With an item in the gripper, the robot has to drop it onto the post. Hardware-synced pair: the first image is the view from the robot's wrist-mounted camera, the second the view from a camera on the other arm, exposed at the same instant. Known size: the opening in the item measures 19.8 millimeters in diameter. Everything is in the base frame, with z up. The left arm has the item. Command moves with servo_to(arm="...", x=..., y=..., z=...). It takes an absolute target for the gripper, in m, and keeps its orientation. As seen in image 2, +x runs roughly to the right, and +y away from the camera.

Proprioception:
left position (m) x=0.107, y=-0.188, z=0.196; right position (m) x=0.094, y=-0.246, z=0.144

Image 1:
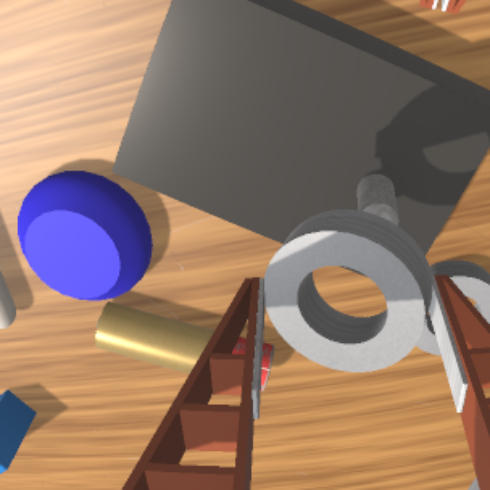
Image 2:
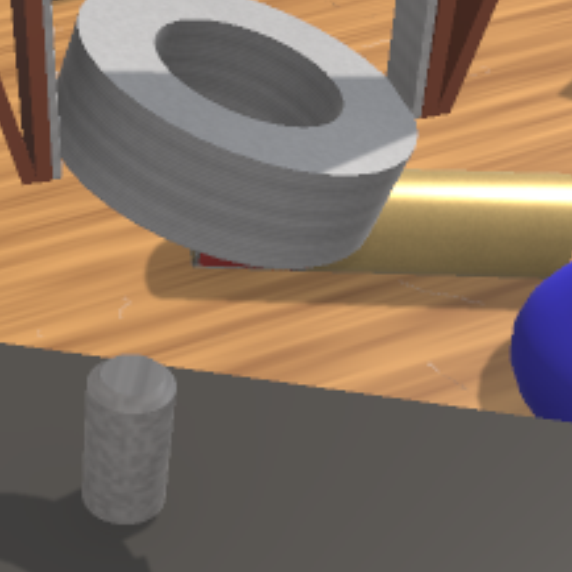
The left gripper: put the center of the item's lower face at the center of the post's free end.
servo_to(arm="left", x=0.100, y=-0.188, z=0.169)
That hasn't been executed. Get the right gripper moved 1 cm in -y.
servo_to(arm="right", x=0.094, y=-0.256, z=0.144)
